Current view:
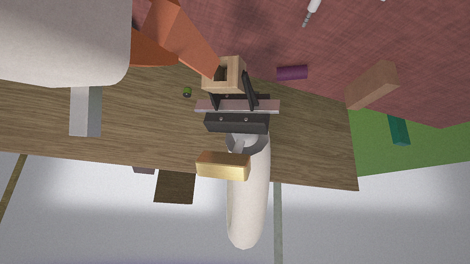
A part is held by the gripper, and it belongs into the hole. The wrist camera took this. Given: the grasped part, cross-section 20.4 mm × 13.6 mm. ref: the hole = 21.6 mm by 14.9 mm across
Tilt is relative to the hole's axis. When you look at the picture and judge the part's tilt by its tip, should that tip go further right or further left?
The tip should go further right.

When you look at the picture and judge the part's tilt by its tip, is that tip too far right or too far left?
The tip is too far left.

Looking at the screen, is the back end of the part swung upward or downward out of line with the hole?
downward

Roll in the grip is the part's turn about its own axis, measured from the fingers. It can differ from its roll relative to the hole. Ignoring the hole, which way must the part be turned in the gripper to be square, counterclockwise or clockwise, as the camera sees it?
It must be turned counterclockwise in the gripper.

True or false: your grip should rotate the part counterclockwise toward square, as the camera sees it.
True

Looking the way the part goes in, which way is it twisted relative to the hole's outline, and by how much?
Clockwise, 26°

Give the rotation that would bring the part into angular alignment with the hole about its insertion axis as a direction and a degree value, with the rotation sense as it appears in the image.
anticlockwise 26 deg

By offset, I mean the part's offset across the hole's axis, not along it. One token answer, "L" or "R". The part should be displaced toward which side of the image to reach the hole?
R

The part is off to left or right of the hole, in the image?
Left

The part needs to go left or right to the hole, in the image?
Right
